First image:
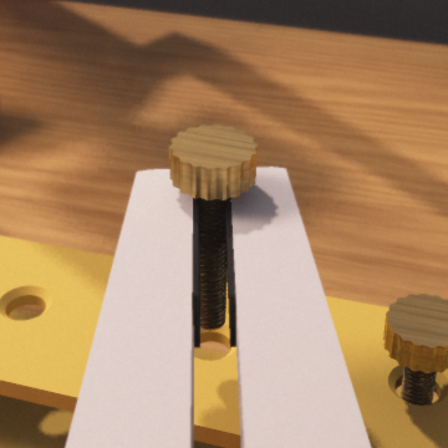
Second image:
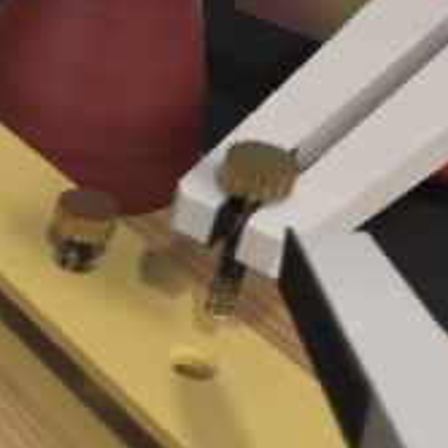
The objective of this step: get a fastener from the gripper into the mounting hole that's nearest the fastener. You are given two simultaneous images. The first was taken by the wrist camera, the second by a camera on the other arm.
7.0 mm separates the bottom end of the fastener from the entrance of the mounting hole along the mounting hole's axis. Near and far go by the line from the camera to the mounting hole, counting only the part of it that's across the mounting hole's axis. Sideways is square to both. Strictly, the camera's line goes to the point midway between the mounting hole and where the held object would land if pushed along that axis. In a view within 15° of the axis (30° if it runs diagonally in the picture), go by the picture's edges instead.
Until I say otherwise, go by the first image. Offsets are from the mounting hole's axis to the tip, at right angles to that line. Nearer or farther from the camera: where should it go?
farther

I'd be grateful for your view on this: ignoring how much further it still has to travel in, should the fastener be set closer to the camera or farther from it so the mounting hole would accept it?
farther

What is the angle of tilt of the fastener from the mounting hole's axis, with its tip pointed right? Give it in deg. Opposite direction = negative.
-2

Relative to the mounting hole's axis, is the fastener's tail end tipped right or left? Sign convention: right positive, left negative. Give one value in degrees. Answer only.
2
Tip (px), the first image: (209, 321)
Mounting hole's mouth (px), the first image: (210, 340)
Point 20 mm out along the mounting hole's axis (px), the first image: (207, 214)
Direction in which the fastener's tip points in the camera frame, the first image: [-0.02, 0.85, 0.53]
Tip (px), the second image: (218, 311)
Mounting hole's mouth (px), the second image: (192, 362)
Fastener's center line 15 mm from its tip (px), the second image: (244, 221)
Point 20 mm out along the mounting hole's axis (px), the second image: (230, 247)
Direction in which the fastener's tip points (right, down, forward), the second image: [-0.11, 0.82, 0.56]
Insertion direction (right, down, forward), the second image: [-0.14, 0.81, 0.57]
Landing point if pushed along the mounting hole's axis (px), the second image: (205, 349)
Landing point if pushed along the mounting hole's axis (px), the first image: (210, 363)

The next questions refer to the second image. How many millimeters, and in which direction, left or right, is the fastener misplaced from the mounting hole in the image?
1.2 mm, right
